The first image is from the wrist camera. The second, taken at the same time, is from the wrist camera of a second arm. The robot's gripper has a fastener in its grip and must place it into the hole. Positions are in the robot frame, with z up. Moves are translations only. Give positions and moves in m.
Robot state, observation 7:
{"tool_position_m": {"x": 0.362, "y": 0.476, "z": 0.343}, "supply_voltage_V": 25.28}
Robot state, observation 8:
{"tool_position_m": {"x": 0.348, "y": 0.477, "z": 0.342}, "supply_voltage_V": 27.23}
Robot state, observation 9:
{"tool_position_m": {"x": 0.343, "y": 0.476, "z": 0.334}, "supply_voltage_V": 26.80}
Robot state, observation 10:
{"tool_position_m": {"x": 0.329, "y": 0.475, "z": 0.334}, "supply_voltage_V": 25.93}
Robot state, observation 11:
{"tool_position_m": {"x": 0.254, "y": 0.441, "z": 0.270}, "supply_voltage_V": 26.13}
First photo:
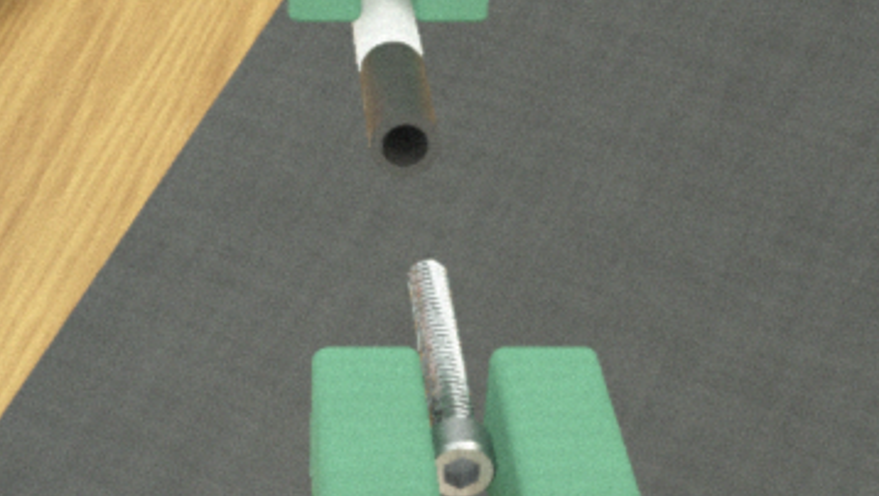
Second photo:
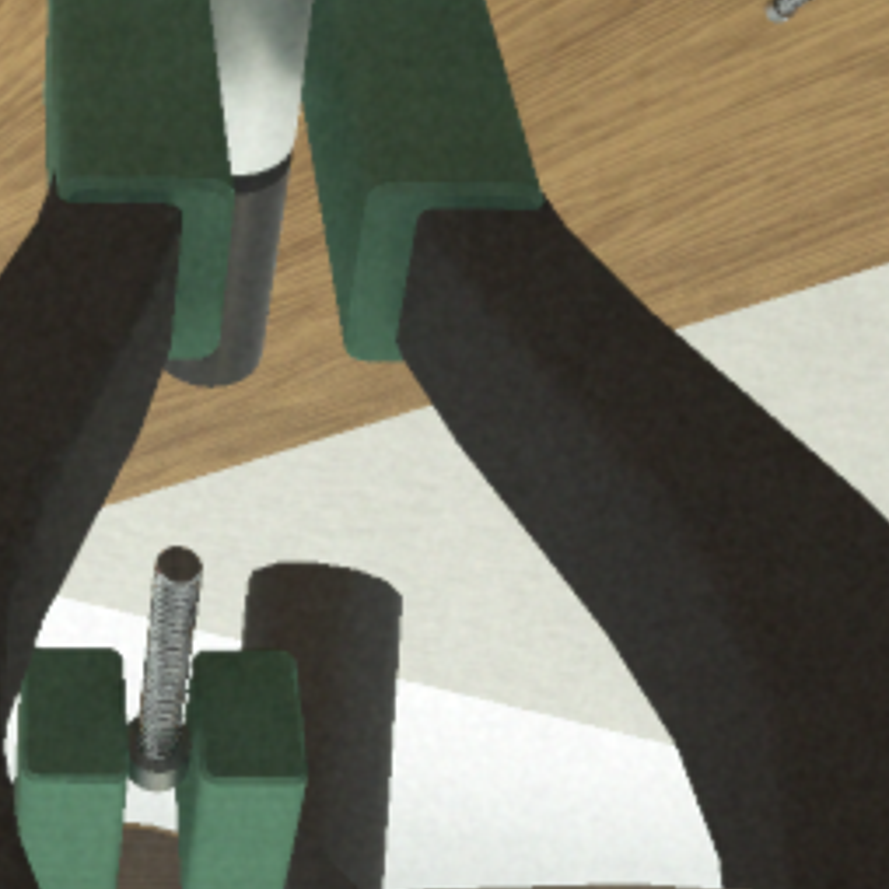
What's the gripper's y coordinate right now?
0.441 m
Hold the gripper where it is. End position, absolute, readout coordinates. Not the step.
{"x": 0.254, "y": 0.441, "z": 0.270}
